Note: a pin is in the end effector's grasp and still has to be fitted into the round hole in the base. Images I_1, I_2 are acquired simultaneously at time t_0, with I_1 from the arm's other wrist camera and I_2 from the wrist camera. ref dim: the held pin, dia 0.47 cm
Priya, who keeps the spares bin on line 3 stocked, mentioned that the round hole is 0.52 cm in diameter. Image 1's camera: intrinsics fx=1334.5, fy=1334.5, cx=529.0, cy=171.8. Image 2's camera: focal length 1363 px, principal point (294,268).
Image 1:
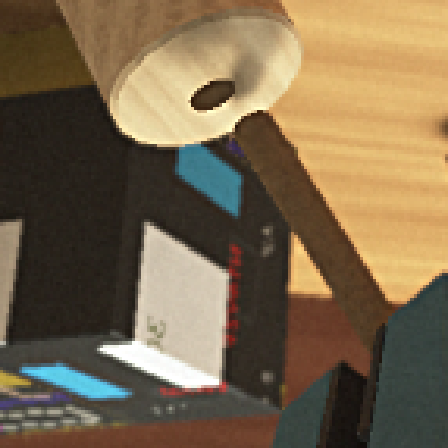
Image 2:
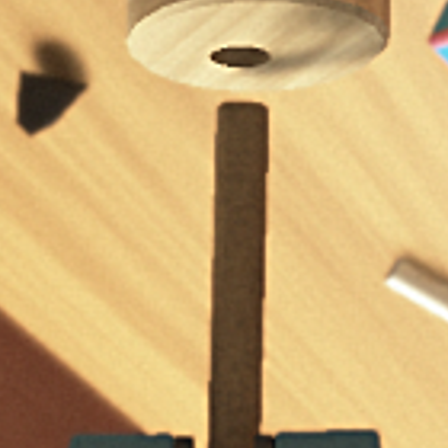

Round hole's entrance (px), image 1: (213,95)
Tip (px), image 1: (249,120)
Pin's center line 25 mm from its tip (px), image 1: (367,308)
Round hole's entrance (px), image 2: (240,57)
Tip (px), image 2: (242,103)
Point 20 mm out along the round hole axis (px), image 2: (242,288)
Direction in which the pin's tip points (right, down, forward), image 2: [0.03, -1.00, 0.01]
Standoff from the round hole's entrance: 2.8 mm
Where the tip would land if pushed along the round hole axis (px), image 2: (242,72)
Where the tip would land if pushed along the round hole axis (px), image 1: (238,100)

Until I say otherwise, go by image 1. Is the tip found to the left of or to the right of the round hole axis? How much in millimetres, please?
Right, 2.2 mm

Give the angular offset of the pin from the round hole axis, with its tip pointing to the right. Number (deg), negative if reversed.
-4

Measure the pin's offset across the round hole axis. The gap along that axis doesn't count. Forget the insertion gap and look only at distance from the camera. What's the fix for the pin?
Move it toward the camera.

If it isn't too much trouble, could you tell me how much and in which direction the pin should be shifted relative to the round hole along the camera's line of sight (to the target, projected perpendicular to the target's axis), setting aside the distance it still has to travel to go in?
3.4 mm toward the camera

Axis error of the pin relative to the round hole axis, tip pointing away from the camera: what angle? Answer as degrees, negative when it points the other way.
-10

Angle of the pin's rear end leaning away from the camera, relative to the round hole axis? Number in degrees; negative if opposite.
10

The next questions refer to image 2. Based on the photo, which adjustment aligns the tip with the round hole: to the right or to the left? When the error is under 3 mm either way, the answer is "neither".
neither
